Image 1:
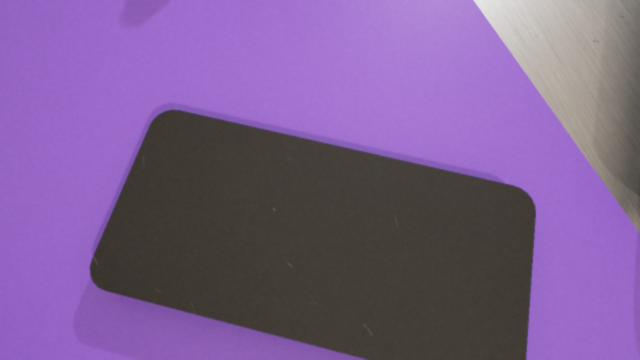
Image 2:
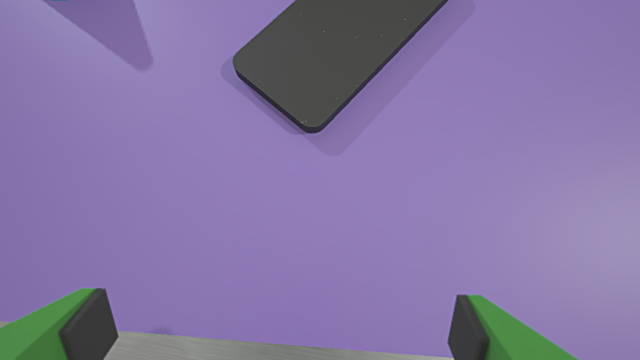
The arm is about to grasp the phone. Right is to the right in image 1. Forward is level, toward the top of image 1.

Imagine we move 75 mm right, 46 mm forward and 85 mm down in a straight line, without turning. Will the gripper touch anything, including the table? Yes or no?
No
